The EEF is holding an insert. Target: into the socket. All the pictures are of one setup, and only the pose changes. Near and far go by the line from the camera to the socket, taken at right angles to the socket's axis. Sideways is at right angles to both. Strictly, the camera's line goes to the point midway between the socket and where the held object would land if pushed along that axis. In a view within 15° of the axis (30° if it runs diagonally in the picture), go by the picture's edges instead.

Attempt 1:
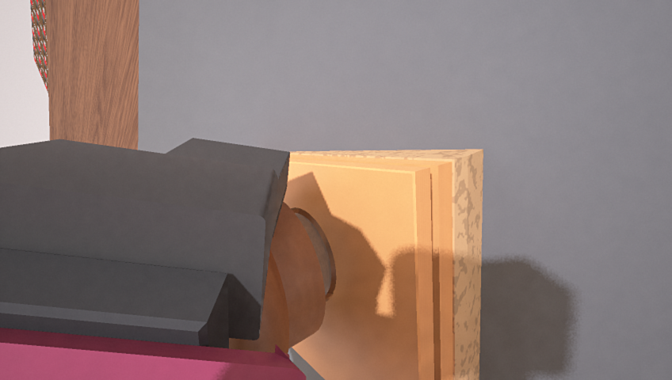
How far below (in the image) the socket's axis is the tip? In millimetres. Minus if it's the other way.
0.0
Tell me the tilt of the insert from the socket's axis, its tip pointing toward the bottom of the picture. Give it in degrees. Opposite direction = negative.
0
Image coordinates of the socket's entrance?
[305, 255]

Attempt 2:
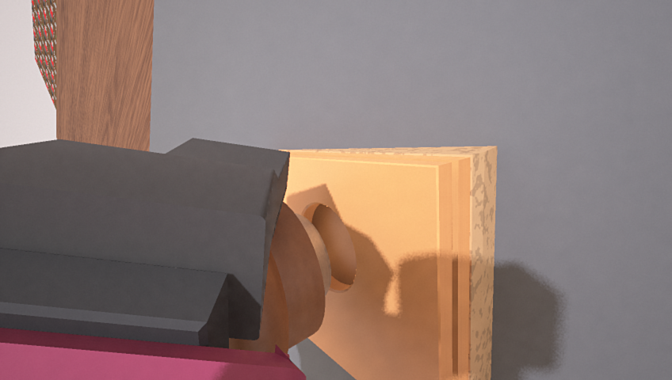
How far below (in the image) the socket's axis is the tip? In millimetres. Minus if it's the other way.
0.0
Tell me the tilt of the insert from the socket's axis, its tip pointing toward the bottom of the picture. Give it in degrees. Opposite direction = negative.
0
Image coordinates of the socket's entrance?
[324, 247]

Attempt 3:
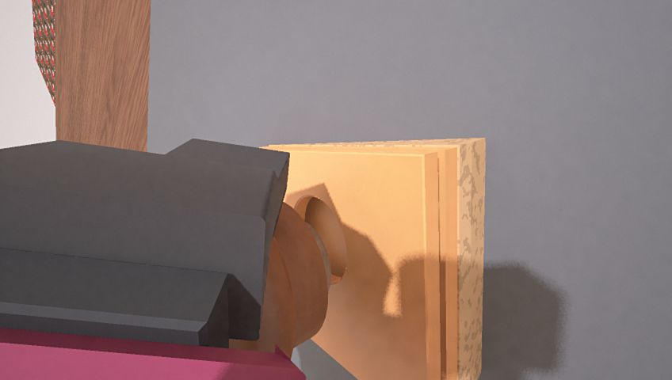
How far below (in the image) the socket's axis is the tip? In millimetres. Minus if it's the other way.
4.8
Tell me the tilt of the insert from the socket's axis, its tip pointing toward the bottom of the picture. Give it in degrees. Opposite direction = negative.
2
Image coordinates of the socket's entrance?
[316, 240]

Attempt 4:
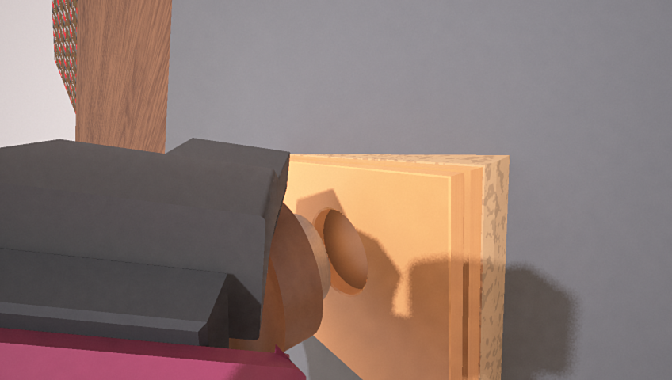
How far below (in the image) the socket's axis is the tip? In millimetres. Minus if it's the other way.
-2.4
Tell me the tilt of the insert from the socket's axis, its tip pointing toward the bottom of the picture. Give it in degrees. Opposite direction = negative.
0
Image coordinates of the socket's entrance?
[336, 252]

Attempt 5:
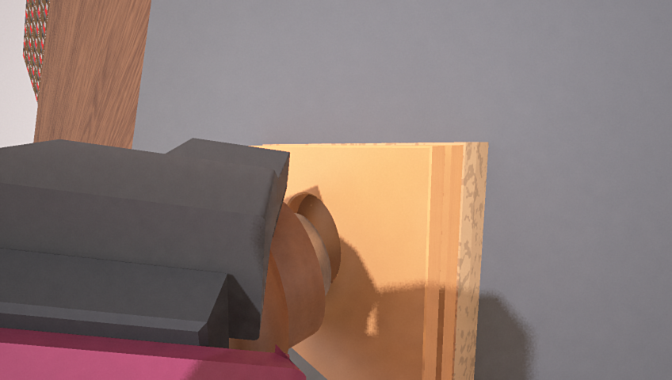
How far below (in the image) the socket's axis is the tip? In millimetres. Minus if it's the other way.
4.5
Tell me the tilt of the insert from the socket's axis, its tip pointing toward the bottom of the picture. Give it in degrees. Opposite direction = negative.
-4
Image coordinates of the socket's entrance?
[308, 240]

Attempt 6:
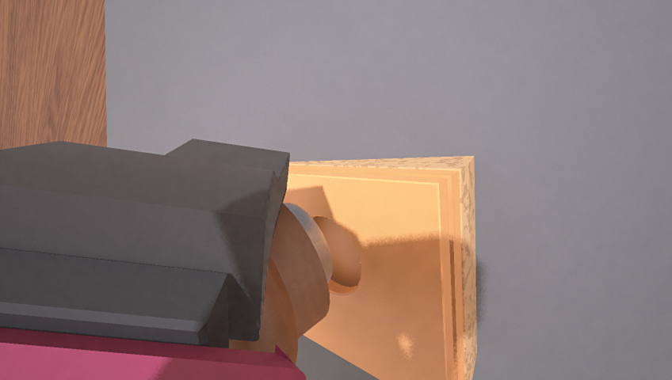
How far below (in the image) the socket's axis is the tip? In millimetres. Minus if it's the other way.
-7.8
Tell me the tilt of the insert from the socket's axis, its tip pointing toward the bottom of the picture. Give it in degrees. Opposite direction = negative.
-1
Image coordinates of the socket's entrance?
[326, 255]
